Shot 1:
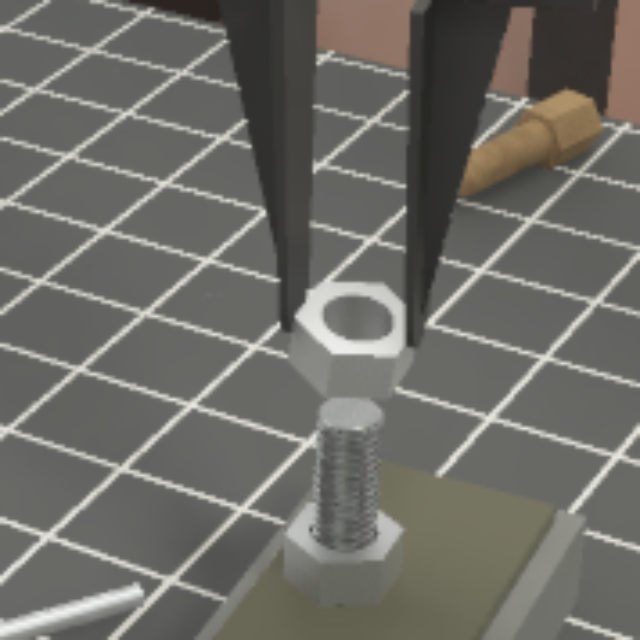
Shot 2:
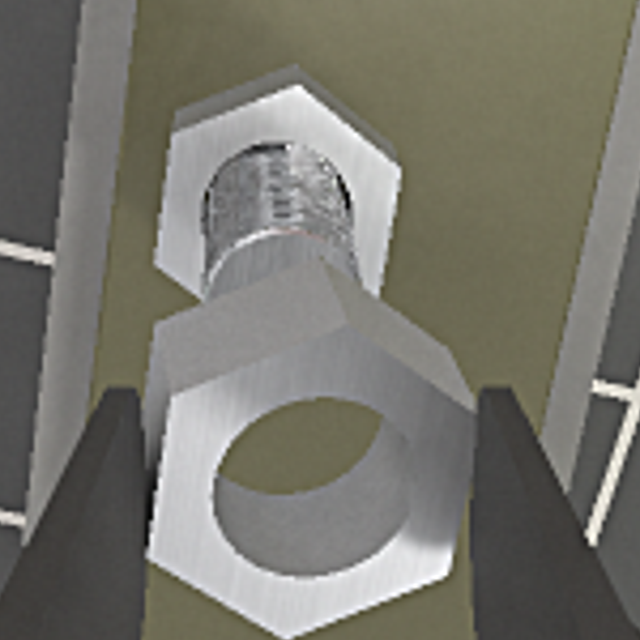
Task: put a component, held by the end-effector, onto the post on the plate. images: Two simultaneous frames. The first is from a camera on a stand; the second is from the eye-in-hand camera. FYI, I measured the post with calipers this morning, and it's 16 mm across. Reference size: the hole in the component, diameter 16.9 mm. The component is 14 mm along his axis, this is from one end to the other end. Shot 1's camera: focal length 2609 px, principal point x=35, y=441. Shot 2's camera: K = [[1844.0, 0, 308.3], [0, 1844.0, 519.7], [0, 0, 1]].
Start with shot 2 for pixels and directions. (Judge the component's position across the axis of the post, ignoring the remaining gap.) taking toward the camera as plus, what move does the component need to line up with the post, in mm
+4.3 mm

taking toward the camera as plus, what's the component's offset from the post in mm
-4.3 mm

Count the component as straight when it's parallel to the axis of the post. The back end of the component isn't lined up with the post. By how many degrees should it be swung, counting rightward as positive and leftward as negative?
-7.0°

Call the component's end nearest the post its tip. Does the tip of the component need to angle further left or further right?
Further right

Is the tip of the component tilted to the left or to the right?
The tip is tilted to the left.

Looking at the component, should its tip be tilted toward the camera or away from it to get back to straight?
away
